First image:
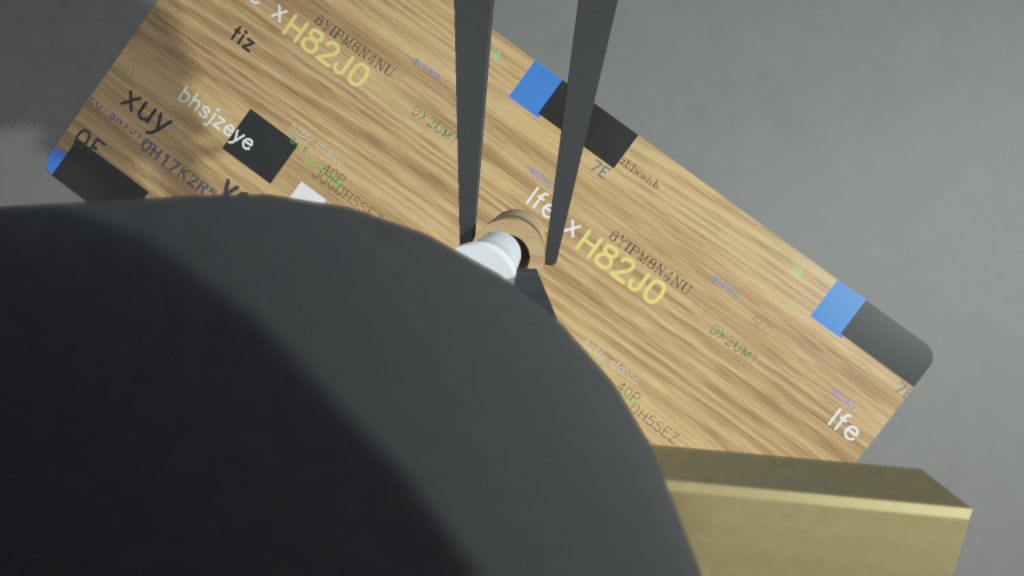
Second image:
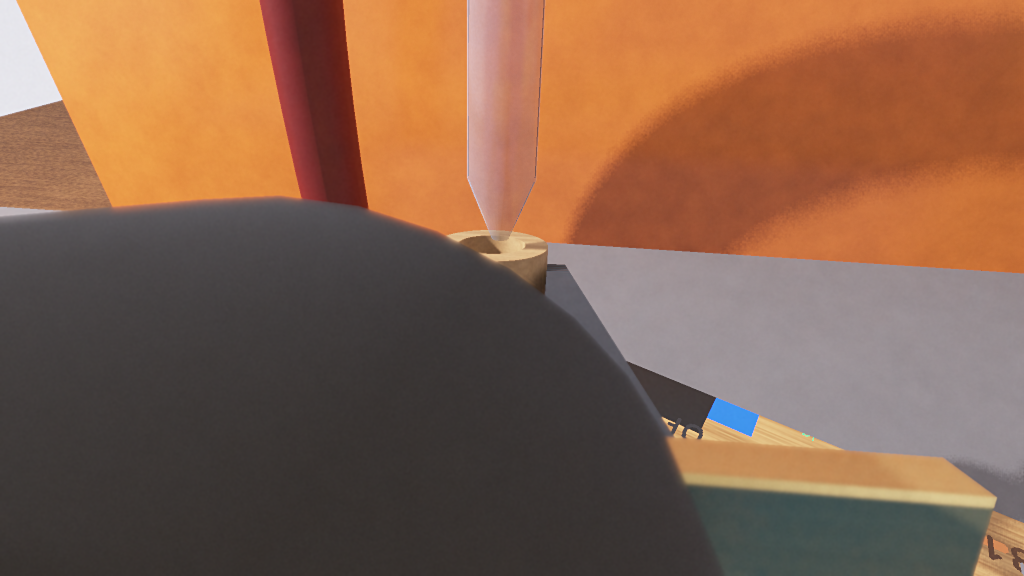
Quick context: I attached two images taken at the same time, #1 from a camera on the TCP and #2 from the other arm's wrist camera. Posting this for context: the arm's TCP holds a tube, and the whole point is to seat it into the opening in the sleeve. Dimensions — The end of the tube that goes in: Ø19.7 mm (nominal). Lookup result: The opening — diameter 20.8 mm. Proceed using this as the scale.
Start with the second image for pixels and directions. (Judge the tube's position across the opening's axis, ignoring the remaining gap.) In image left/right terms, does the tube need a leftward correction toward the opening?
Yes

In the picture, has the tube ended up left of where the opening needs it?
No

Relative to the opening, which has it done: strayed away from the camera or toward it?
toward
